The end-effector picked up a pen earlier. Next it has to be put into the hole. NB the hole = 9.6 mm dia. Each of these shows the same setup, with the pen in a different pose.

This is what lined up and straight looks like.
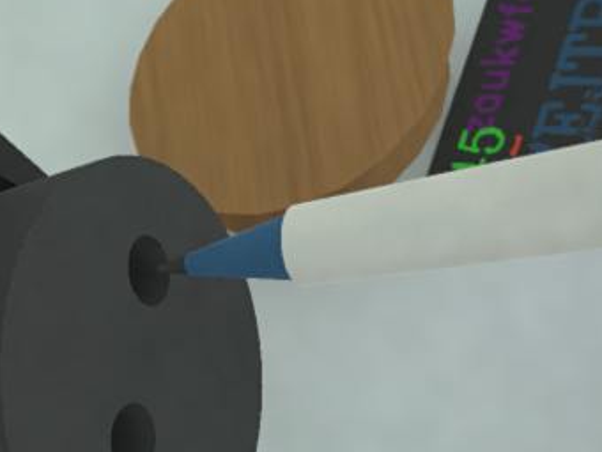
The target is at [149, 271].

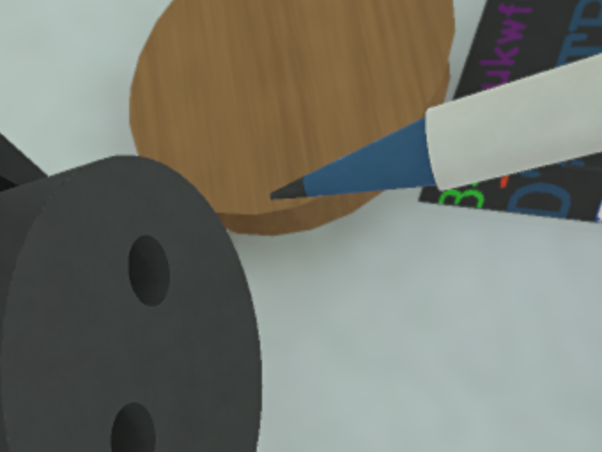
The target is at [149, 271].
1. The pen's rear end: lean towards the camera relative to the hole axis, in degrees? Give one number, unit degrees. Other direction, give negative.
-5
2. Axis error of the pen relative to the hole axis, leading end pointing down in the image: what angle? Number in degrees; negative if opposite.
+3
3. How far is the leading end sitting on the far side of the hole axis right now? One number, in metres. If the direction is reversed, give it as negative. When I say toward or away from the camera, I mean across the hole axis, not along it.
+0.0109
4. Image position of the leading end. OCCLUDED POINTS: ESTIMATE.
[271, 196]

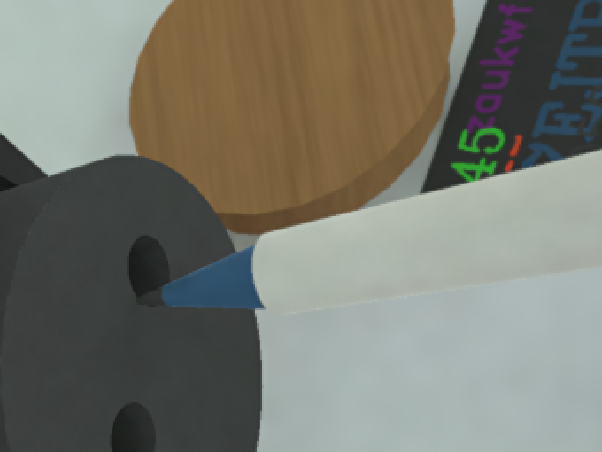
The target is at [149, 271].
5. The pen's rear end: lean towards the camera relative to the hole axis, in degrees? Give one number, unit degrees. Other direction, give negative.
+2
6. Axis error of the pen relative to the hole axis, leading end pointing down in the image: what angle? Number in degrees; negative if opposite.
+3
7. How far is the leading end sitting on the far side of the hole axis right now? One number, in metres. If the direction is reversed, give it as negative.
-0.0036
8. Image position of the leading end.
[138, 301]

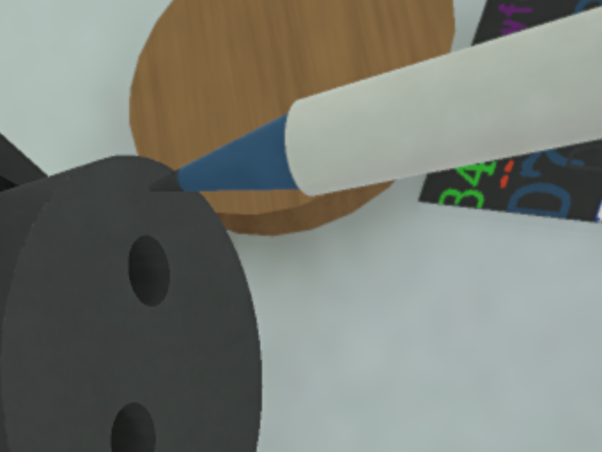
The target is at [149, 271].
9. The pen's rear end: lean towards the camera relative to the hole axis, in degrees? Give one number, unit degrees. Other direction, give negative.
+2
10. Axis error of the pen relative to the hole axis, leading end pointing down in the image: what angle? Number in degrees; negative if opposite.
-1
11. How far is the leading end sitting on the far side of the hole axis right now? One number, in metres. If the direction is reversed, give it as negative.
-0.0061
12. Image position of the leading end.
[151, 187]

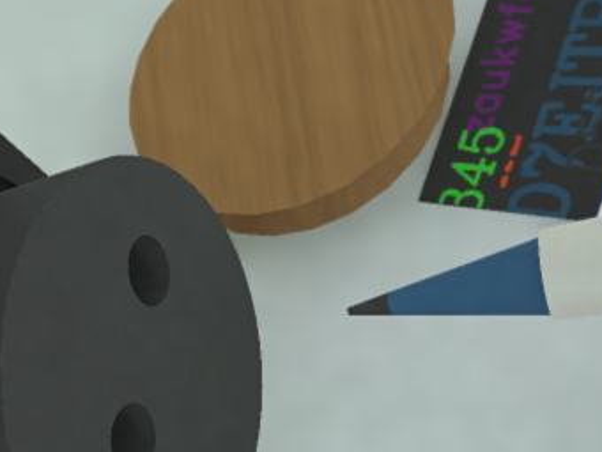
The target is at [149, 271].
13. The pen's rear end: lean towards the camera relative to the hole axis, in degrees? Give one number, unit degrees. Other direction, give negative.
-2
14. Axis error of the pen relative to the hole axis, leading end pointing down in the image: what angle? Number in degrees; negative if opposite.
+5
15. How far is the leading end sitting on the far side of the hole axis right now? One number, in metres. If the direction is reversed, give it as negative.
+0.0054
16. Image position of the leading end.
[348, 311]

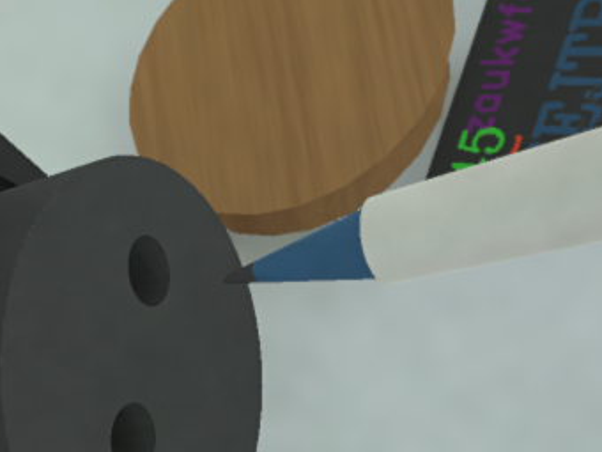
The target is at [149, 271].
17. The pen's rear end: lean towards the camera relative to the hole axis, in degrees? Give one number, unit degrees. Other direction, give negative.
+5
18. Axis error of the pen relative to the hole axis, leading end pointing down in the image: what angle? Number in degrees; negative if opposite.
+5
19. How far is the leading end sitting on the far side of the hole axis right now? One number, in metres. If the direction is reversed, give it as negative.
+0.0006
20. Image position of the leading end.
[225, 279]

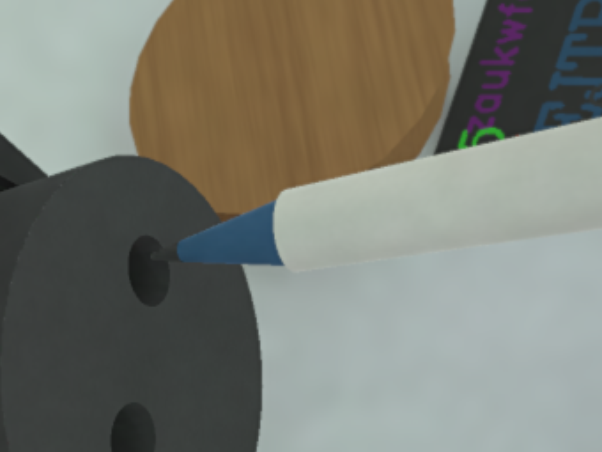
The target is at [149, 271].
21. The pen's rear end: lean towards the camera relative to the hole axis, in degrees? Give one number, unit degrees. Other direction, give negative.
0
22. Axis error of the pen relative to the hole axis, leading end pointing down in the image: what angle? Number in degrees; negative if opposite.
0
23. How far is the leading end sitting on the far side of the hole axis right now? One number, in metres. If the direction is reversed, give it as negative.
-0.0007
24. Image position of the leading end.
[152, 256]
